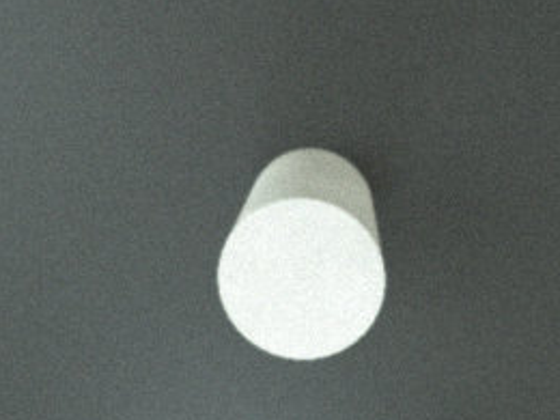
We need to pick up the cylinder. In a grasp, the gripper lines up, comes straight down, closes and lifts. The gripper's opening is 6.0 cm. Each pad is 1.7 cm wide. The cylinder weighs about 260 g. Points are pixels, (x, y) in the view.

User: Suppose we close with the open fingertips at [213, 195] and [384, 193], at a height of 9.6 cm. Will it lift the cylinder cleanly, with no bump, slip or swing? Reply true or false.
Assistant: false
